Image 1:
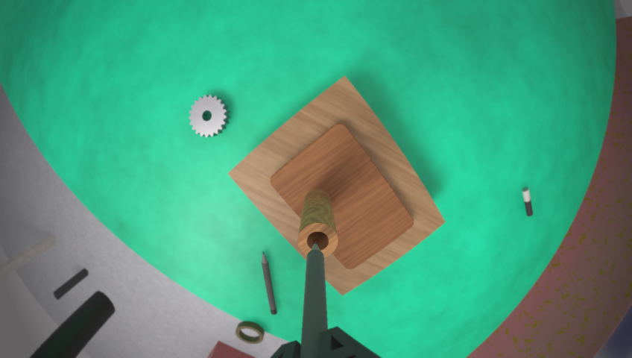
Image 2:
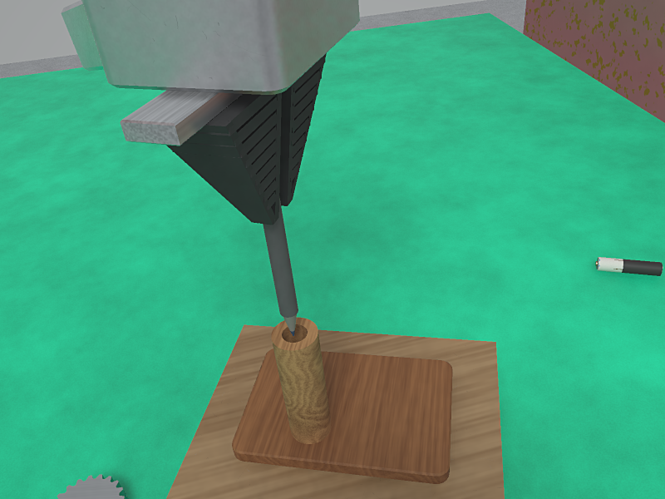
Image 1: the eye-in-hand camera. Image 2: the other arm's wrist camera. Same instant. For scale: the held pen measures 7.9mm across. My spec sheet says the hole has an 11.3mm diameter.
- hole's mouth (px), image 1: x=317, y=241
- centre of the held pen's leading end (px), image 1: x=315, y=242
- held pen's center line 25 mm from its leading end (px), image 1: x=315, y=270
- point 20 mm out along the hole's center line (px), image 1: x=318, y=262
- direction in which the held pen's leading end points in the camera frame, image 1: [0.00, -0.22, 0.98]
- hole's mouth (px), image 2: x=294, y=333
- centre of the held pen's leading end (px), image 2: x=293, y=335
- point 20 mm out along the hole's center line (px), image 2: x=288, y=298
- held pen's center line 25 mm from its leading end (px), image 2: x=285, y=291
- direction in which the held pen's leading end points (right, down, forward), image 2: [0.09, 0.81, 0.58]
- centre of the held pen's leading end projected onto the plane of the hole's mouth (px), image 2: x=293, y=335
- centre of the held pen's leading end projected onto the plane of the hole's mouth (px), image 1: x=315, y=242
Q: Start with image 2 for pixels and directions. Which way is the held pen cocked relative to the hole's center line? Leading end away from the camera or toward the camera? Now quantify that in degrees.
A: 0.0°
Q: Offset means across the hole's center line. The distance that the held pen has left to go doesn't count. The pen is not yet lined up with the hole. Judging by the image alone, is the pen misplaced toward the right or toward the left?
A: Toward the left
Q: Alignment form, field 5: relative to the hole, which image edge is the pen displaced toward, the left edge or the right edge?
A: Left edge
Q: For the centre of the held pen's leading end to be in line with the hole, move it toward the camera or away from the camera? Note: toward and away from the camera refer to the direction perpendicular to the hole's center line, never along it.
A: away
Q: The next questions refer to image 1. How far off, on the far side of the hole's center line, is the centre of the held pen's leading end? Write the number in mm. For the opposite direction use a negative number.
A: 0.7
